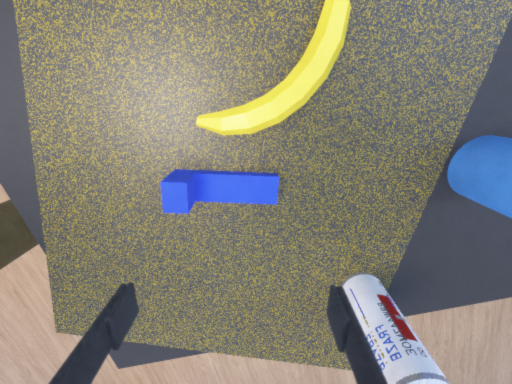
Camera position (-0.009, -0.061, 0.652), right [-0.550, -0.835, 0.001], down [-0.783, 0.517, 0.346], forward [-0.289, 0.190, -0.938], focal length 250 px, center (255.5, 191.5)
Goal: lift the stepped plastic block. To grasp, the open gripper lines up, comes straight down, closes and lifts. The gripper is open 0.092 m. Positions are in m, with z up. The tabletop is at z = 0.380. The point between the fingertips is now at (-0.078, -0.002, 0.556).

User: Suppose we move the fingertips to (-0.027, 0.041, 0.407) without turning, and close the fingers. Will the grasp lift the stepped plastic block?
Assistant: Yes.
